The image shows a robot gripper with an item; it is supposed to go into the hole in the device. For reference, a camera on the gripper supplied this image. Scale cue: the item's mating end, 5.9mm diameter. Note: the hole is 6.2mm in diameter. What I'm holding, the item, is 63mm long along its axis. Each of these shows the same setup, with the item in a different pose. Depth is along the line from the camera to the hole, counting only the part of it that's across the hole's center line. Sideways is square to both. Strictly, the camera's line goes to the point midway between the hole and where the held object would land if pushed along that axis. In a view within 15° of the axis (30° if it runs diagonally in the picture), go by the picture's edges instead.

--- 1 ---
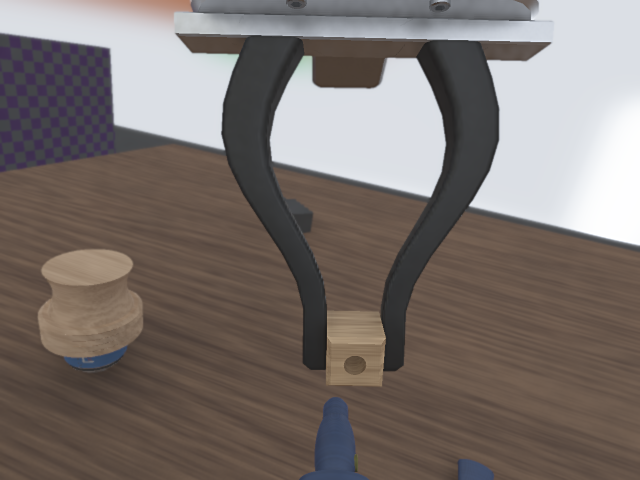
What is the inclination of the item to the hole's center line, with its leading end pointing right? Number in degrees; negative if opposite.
2
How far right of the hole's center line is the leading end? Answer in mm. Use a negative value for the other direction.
-5.6
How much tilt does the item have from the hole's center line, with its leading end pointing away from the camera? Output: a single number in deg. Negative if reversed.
0
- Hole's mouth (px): [355, 365]

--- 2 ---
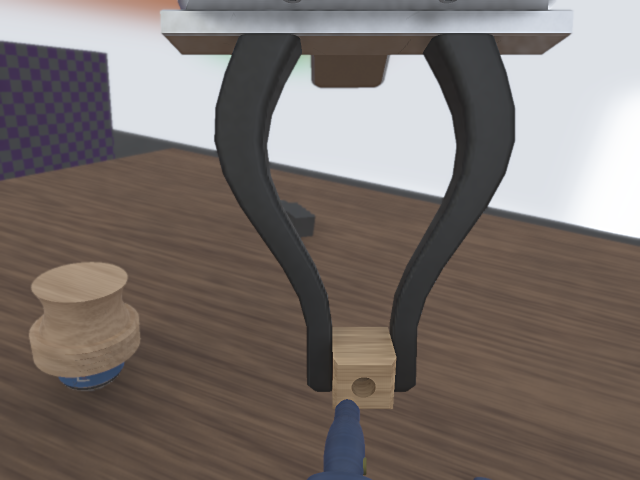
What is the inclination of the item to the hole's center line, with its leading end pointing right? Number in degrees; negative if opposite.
6
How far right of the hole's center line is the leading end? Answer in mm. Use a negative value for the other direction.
-4.4
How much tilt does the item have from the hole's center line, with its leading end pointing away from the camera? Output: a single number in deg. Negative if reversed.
1
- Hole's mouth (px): [363, 387]

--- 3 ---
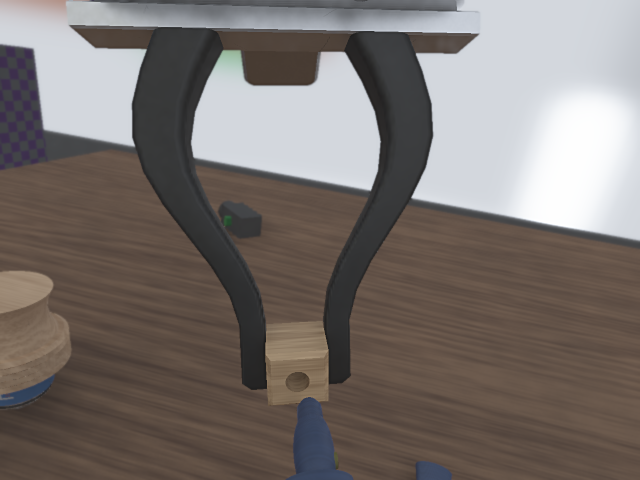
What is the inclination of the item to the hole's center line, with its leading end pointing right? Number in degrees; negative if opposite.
0
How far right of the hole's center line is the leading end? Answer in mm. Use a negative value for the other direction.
2.2
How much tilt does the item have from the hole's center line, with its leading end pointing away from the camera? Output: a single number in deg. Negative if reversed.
0
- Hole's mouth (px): [297, 382]

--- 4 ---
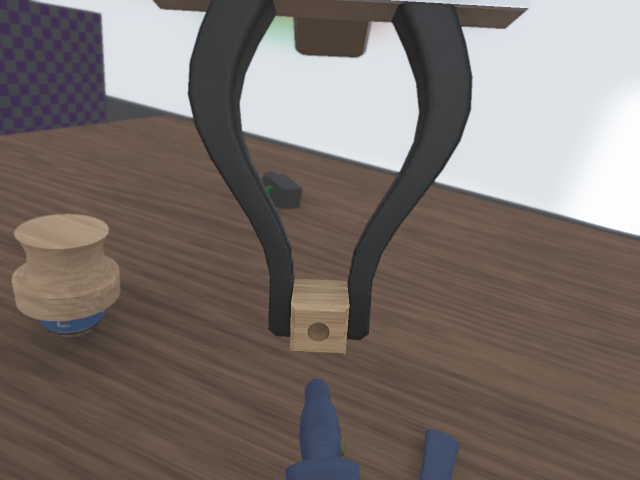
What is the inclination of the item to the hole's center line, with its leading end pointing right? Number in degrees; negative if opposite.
-4
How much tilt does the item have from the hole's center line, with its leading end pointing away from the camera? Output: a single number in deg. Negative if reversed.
-3
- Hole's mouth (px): [318, 332]

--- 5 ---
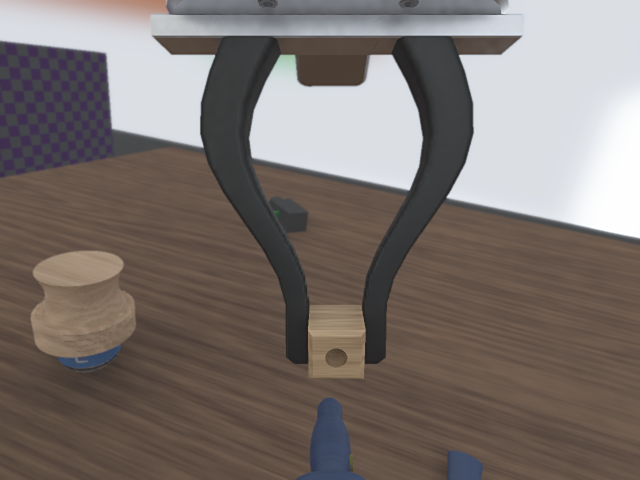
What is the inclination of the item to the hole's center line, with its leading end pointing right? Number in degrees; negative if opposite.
0
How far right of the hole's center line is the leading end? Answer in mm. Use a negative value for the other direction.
-2.0
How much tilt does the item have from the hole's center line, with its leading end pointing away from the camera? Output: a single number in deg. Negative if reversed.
0
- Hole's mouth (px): [336, 358]

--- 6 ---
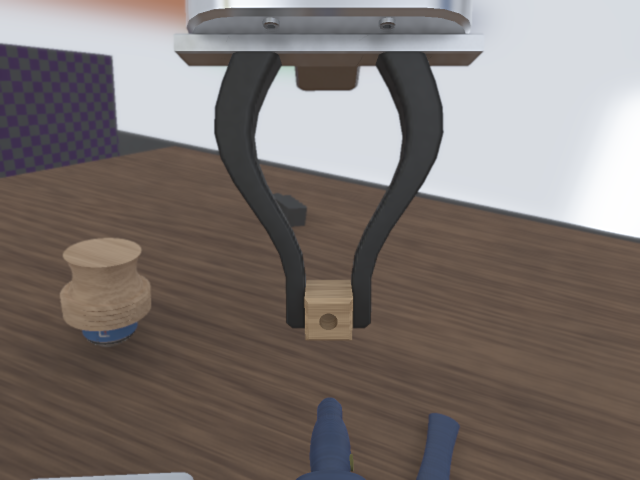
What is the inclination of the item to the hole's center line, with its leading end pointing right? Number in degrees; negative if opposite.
0
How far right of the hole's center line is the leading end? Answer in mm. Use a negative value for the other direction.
0.0
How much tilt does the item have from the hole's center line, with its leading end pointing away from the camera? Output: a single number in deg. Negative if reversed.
0
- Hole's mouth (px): [328, 321]

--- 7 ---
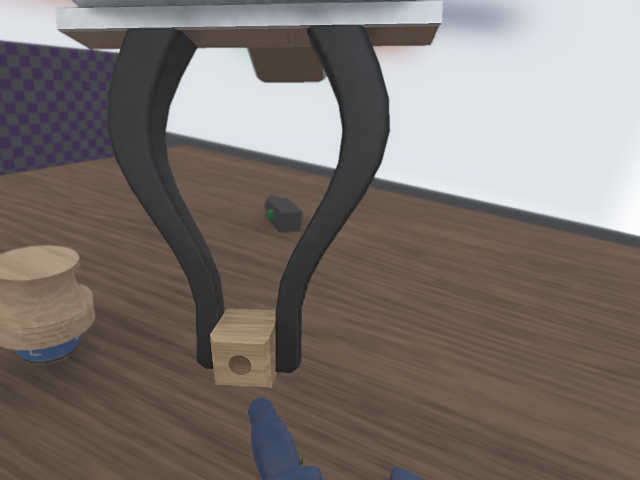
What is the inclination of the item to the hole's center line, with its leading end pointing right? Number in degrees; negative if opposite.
-26
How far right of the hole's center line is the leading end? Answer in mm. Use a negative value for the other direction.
8.0
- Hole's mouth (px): [239, 365]

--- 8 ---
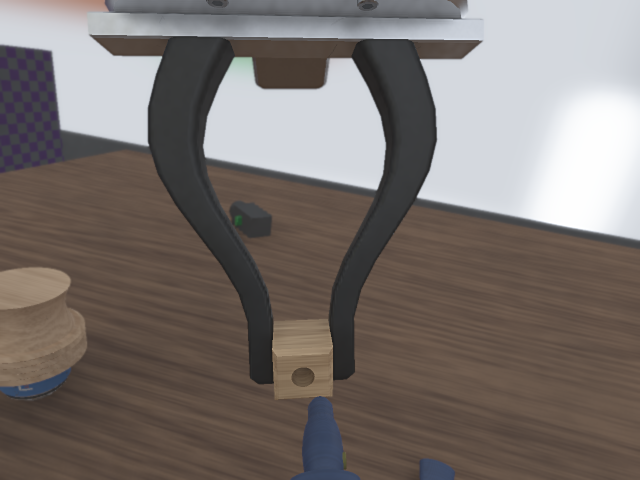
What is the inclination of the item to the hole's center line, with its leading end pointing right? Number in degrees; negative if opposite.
2
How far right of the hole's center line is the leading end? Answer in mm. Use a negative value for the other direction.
3.7
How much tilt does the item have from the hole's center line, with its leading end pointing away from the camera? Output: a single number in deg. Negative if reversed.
0
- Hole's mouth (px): [303, 377]
